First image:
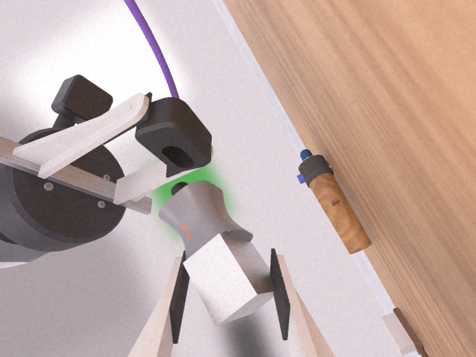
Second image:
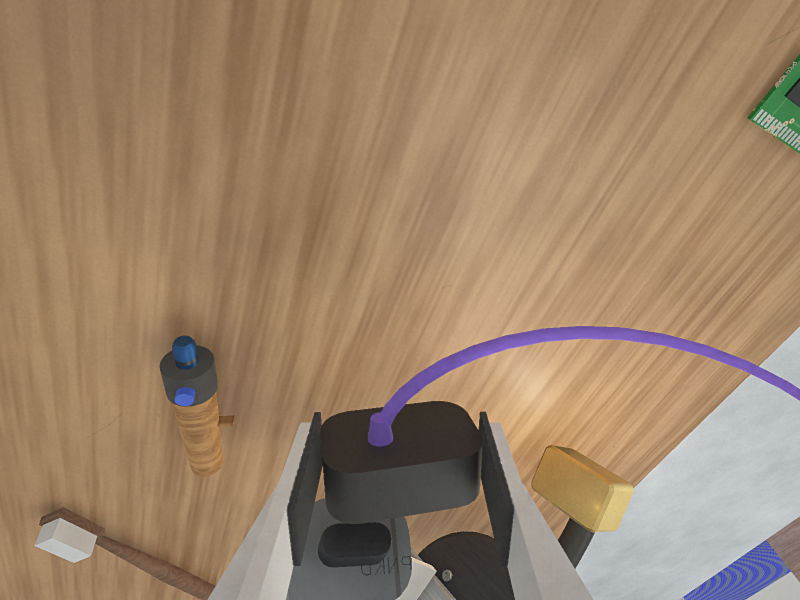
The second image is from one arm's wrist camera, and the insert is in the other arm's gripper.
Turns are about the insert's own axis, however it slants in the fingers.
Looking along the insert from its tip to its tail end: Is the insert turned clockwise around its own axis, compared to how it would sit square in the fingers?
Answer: Yes

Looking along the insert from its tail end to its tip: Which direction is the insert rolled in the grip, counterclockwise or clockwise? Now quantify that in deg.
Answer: 28 degrees counterclockwise
